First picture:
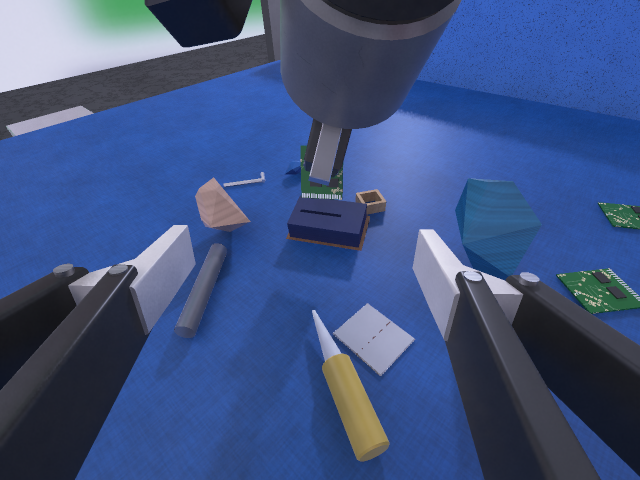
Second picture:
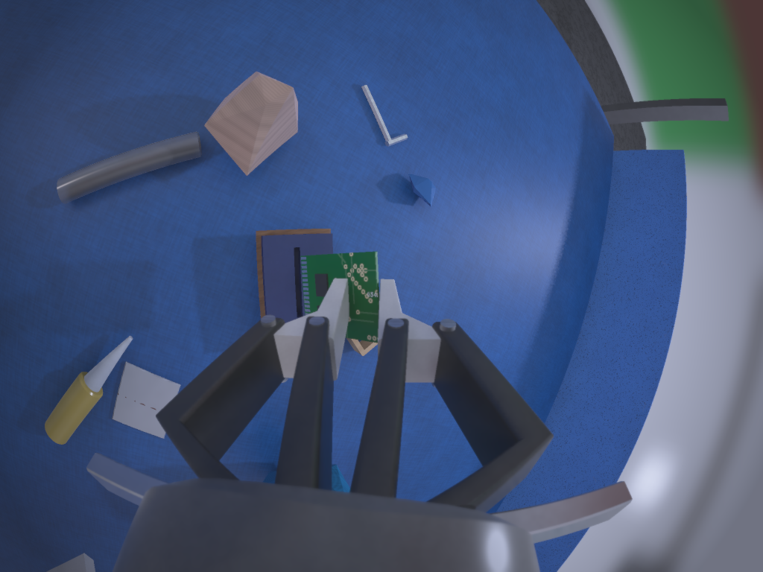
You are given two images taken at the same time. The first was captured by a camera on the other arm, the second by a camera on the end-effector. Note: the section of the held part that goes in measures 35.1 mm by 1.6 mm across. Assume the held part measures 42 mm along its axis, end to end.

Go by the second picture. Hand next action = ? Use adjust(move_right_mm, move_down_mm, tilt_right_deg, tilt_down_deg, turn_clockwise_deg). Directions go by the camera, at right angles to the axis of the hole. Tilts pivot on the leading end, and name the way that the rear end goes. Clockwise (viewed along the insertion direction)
adjust(0.1, -2.4, -31, 4, 0)
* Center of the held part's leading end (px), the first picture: (321, 198)
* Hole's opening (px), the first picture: (320, 213)
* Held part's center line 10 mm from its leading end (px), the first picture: (321, 186)
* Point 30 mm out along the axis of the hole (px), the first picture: (317, 186)
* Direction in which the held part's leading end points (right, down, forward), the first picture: [0.00, 0.95, 0.31]
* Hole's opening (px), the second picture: (298, 283)
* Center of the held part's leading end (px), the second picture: (304, 293)
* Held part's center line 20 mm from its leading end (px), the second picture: (335, 295)
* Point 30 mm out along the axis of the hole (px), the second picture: (309, 293)
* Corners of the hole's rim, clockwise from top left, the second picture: (293, 247), (300, 247), (302, 317), (297, 317)
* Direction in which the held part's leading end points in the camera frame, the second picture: [-0.82, -0.03, 0.57]
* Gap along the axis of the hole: 17 mm
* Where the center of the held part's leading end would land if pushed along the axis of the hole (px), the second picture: (298, 287)
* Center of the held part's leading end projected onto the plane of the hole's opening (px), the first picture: (323, 213)
